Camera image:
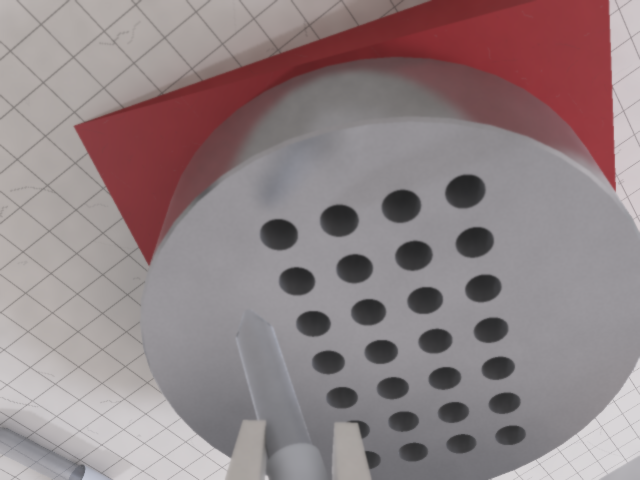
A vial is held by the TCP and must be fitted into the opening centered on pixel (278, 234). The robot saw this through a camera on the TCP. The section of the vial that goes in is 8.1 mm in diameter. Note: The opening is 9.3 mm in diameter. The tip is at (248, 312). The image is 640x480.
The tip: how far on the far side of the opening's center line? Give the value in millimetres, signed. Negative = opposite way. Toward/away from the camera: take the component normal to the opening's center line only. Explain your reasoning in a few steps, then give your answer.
Tip at (248, 312), opening at (278, 234)
Gap along the axis ≈ 22.3 mm
Pushed straight in, it lands at (256, 252)
Its miss has a component of 19.5 px away from the camera
Scale that way ≈ 3.31 px/mm
Offset = 19.5 / 3.31 = 5.9 mm
So: +5.9
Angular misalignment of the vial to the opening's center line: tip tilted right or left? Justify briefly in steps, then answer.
Tip at (248, 312)
30 mm back along its center line: (280, 419)
If it were straight, that would be at (234, 421)
The difference has a component of 45.6 px right
At about 5.41 px/mm, that's 45.6 / 5.41 = 8.4 mm
Its rear end leans asin(8.4 / 30) = 16° that way, so its tip points left
So: Left
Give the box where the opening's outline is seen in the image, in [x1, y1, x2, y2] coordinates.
[259, 219, 298, 250]
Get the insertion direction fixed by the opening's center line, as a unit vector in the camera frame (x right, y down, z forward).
[0.00, -0.58, 0.81]
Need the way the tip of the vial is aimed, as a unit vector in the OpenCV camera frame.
[-0.28, -0.58, 0.77]
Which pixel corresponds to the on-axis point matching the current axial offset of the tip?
(273, 294)
